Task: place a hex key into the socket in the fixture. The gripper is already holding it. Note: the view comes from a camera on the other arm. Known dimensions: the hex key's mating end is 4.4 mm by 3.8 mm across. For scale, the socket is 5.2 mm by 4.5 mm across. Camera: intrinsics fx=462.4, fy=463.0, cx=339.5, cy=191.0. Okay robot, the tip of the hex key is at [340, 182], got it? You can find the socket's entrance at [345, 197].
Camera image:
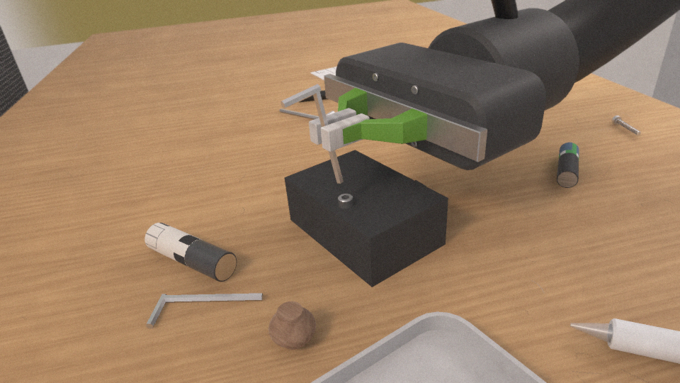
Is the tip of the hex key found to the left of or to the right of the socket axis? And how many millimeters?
left, 2.3 mm
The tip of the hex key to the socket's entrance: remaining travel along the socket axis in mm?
9.2 mm
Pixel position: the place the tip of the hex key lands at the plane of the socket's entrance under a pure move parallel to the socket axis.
[341, 195]
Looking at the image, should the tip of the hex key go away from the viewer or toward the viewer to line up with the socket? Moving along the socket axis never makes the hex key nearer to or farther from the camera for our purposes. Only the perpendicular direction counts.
toward
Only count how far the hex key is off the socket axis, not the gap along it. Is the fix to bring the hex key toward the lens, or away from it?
Toward the lens, 2.3 mm.
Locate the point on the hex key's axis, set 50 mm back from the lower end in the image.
[319, 103]
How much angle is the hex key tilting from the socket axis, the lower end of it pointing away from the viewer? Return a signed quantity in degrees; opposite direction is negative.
1
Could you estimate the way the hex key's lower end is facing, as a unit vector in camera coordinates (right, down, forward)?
[0.22, 0.82, 0.53]
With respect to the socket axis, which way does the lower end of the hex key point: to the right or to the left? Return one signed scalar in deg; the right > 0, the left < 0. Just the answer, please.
9
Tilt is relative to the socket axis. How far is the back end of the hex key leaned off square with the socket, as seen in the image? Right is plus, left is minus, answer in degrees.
-9°
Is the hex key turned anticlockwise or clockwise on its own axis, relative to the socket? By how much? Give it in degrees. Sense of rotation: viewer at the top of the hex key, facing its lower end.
Can't tell exactly from this view: somewhere between 28 degrees clockwise and 31 degrees anticlockwise. A closer look or another angle would help.
